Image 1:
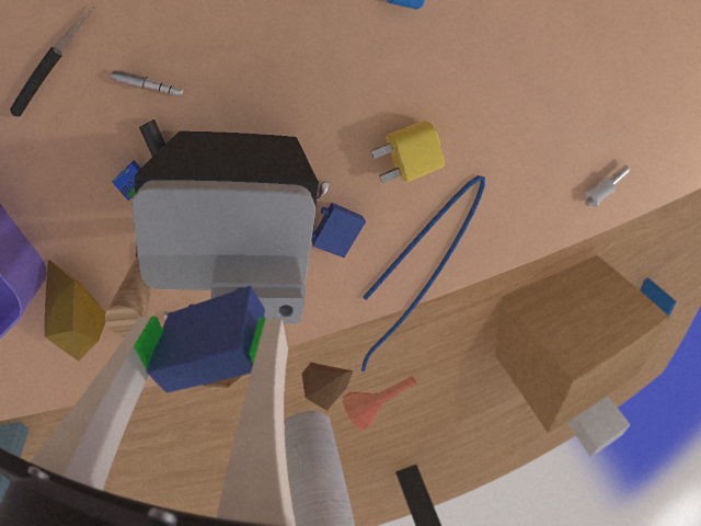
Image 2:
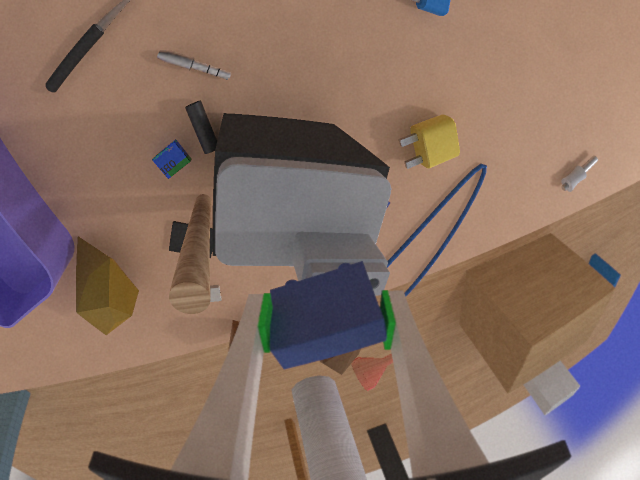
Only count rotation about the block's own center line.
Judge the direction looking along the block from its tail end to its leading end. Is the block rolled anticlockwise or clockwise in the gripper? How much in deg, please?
15° anticlockwise
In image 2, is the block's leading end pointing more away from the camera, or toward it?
Away
